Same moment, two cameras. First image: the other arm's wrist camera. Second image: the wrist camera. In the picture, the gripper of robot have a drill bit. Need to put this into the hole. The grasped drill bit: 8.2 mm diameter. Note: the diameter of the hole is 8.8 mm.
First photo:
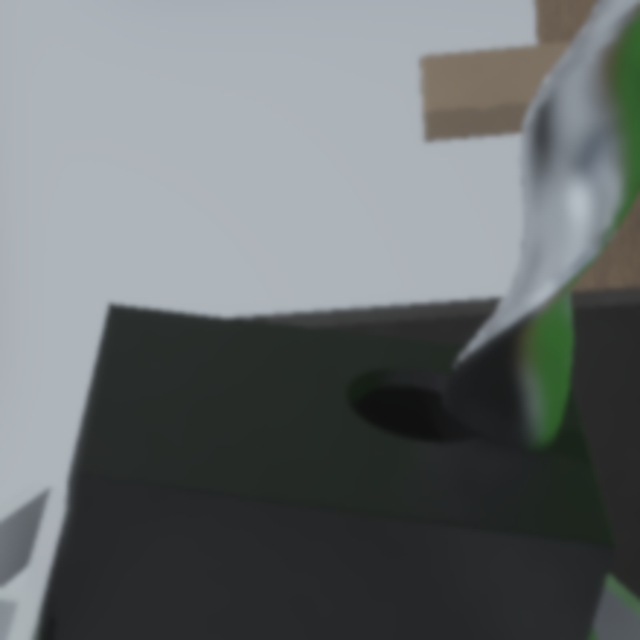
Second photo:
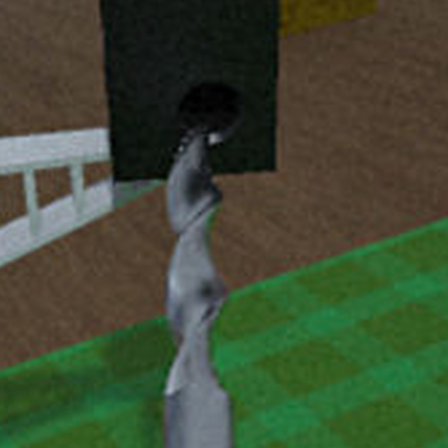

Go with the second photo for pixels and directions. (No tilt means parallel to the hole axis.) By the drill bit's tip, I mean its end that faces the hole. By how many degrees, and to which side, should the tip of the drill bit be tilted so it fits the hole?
6° to the left
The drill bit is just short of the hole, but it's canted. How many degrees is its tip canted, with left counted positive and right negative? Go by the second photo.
-6°
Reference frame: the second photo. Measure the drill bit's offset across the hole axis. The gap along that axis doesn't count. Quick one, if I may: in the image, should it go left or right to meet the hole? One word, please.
right
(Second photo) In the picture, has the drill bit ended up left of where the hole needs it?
Yes
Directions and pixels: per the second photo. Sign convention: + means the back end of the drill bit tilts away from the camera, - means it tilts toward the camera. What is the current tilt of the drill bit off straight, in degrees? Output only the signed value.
+2
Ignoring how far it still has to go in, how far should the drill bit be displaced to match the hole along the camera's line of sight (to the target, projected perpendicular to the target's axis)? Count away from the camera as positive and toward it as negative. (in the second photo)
-4.4 mm
